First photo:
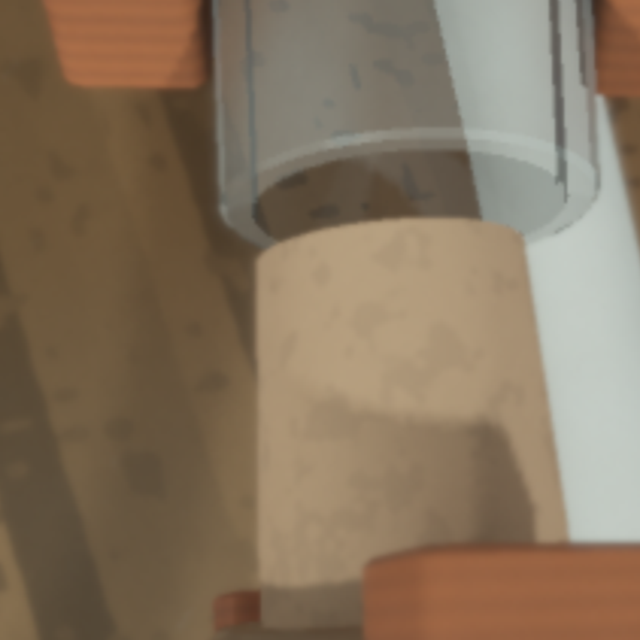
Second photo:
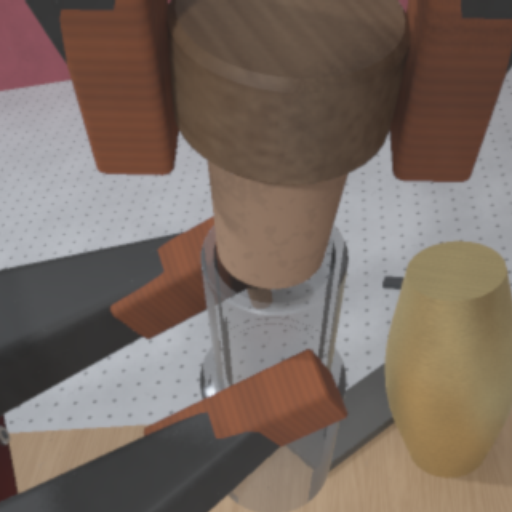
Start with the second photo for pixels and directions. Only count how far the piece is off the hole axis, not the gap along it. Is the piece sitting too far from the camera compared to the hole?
No
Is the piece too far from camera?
No
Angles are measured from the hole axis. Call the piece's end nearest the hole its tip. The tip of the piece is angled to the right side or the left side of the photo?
It is angled to the left side.
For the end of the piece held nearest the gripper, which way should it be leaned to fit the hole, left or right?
left
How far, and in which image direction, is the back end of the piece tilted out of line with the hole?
3° to the right
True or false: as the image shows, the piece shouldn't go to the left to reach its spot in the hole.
True
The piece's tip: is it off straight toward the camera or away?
Toward, by 3°.
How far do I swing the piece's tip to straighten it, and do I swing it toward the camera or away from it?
3°, away from the camera
